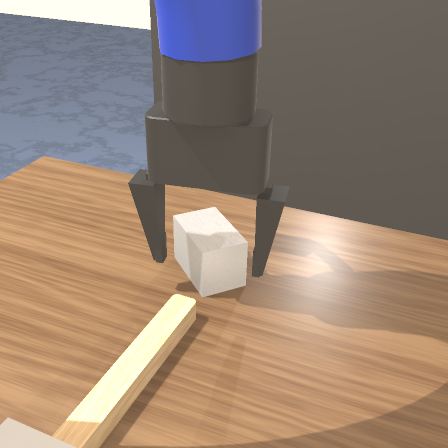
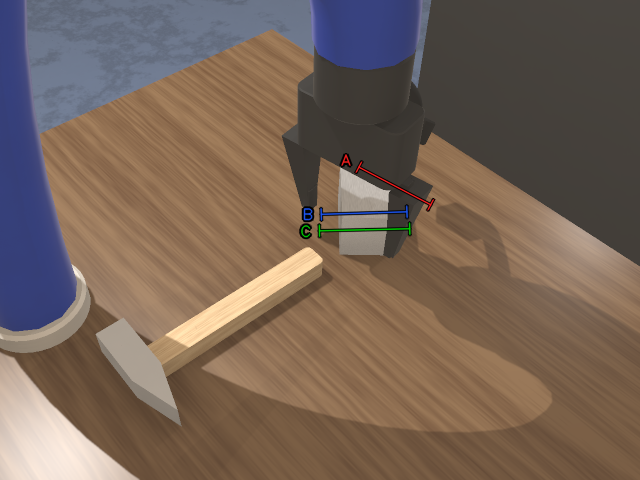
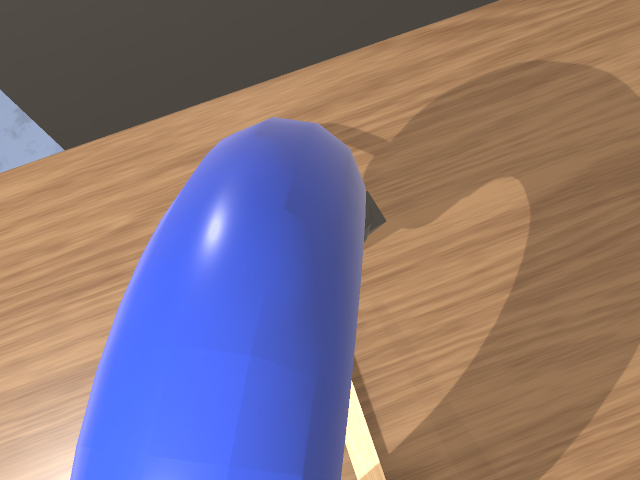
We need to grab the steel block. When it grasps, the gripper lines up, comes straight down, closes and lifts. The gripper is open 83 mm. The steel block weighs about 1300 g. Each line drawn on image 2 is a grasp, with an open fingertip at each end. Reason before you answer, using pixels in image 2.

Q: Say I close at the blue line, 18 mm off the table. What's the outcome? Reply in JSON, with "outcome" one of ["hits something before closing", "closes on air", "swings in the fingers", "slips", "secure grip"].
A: Open fingertips: (321, 214) and (406, 211)
Way in: clear.
The fingers overlap it by 32 mm from their tips.
Width at the pads: 46 mm
Once gripped, the pads press on it head-on.
Weight: about 1300 g
Center of mass: (364, 208), 2 mm horizontally from the middle of where it's gripped
The pads can hold that.
Answer: {"outcome": "secure grip"}
